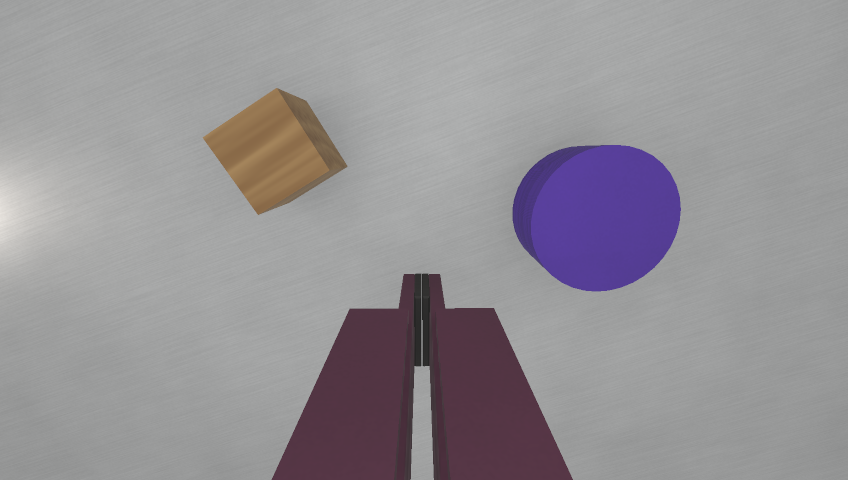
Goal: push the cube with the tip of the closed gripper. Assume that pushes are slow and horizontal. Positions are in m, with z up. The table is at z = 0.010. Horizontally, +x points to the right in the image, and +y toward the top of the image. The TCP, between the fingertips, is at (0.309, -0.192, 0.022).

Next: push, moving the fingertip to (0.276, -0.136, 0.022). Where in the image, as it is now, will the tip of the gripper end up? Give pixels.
(310, 131)

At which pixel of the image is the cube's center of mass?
(284, 153)

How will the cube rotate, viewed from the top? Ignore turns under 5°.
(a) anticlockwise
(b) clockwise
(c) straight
a

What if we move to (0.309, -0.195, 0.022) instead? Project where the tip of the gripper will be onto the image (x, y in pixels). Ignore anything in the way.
(421, 311)

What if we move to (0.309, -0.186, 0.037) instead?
(421, 304)

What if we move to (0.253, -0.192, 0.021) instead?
(255, 303)
